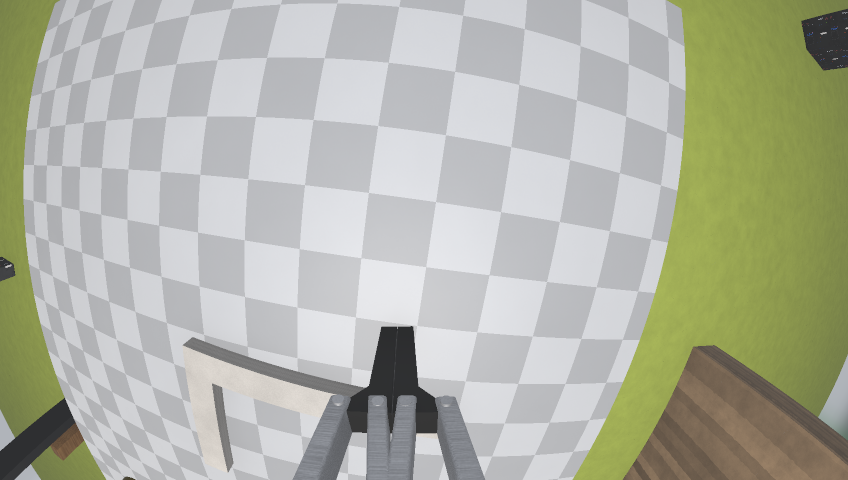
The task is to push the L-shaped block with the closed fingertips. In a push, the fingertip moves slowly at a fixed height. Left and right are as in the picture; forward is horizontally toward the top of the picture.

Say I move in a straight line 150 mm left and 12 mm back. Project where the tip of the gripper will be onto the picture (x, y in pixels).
[167, 337]

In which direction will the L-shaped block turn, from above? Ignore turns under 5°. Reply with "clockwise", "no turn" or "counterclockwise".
no turn

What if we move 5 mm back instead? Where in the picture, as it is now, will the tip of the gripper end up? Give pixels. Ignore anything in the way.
[398, 346]
